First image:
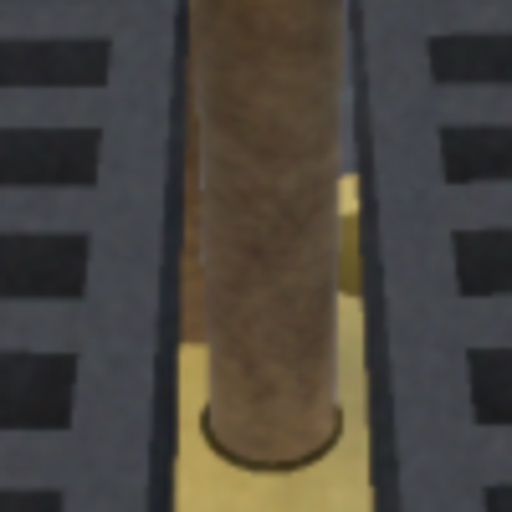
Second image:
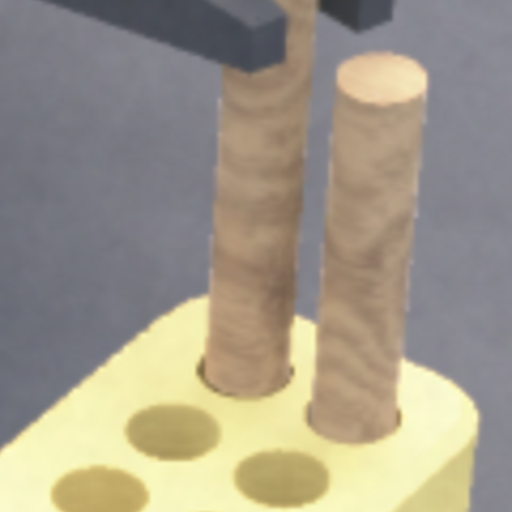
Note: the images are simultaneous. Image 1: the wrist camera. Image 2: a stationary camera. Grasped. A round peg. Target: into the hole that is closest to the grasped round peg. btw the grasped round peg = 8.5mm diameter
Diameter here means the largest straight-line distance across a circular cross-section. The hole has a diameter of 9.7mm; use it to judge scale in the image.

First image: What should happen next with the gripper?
It's lined up and straight, so push it straight in.
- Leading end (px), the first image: (272, 415)
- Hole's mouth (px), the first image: (271, 420)
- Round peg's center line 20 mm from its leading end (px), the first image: (270, 195)
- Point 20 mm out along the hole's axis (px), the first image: (269, 201)
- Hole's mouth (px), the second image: (245, 370)
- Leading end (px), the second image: (246, 371)
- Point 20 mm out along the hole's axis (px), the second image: (256, 203)
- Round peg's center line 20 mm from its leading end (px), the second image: (258, 204)
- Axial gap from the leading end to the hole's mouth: 0 mm
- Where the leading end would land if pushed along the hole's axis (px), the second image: (246, 372)
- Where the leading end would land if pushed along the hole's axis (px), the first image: (272, 416)
